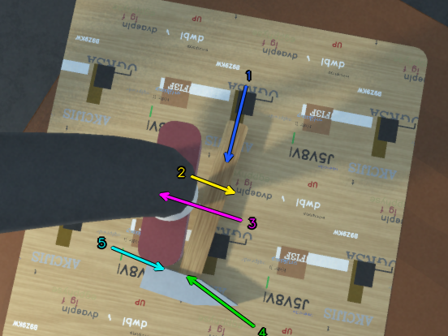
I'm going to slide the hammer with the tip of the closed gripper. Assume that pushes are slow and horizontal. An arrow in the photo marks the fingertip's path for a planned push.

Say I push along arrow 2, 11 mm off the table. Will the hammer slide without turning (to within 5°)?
No
